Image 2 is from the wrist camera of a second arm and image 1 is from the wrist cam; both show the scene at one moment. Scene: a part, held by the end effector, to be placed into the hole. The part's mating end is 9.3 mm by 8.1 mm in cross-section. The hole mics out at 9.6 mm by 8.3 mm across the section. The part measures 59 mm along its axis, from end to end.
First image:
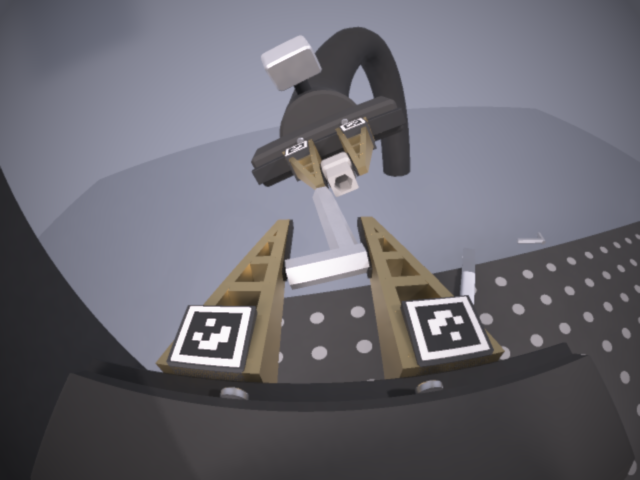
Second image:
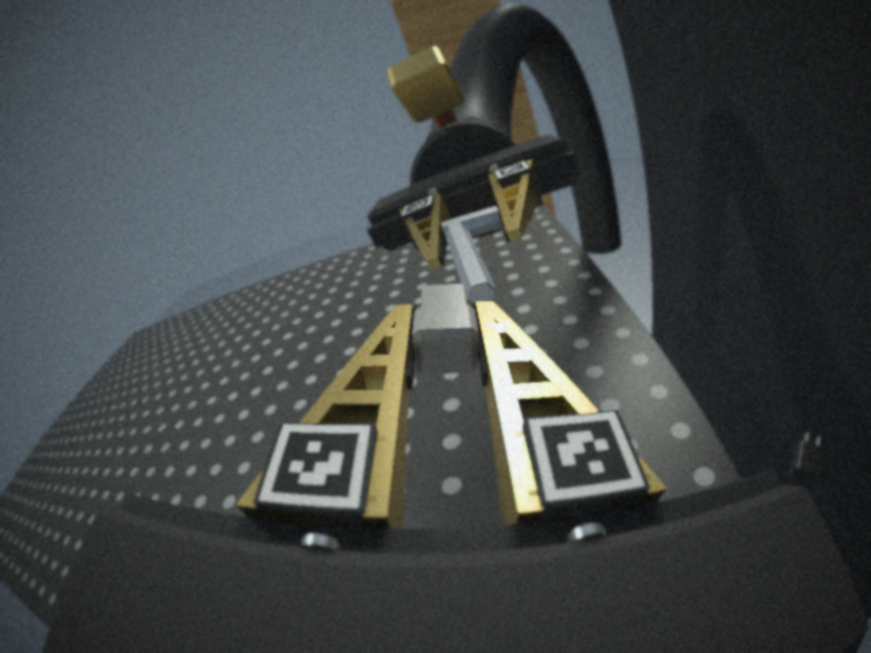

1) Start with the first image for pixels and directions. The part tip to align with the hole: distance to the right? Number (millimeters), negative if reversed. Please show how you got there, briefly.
Tip at (322, 194), hole at (343, 183)
Gap along the axis ≈ 2.7 mm
Pushed straight in, it lands at (321, 192)
Its miss has a component of 23.6 px to the left
Scale that way ≈ 2.11 px/mm
Offset = 23.6 / 2.11 = 11.2 mm
=> +11.2

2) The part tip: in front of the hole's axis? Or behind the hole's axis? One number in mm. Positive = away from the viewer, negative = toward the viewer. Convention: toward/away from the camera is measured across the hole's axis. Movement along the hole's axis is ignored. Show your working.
The first image: tip at (322, 194), hole at (343, 183)
The second image: tip at (482, 295), hole at (443, 301)
Let g be the gap along the axis, d the offset away from the first image's camera, and s the offset to the right in the first image
s ≈ -11.2 mm
In the first image it looks 1.6 mm out along the axis: 0.4 g + 0.91 d + 0.09 s = 1.6
In the second image it looks 1.2 mm out along the axis: 0.51 g - 0.85 d - 0.12 s = 1.2
Solving: g = 2.6 mm, d = 1.7 mm
=> +1.7

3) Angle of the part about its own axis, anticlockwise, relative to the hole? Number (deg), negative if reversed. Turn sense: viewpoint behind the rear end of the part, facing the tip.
-14

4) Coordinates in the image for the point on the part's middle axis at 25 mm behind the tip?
(332, 218)

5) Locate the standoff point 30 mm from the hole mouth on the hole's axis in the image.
(354, 213)

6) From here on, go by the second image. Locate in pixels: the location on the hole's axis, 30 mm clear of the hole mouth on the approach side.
(441, 258)

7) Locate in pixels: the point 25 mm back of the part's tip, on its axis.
(467, 259)

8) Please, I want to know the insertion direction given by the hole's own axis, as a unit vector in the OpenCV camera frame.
[0.00, 0.57, -0.82]

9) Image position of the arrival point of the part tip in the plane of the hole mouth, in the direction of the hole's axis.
(483, 300)

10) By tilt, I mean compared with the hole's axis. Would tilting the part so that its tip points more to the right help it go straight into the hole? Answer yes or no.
no

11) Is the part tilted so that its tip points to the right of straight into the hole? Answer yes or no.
yes

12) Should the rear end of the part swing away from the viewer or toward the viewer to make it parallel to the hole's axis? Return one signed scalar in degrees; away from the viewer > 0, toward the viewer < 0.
+1
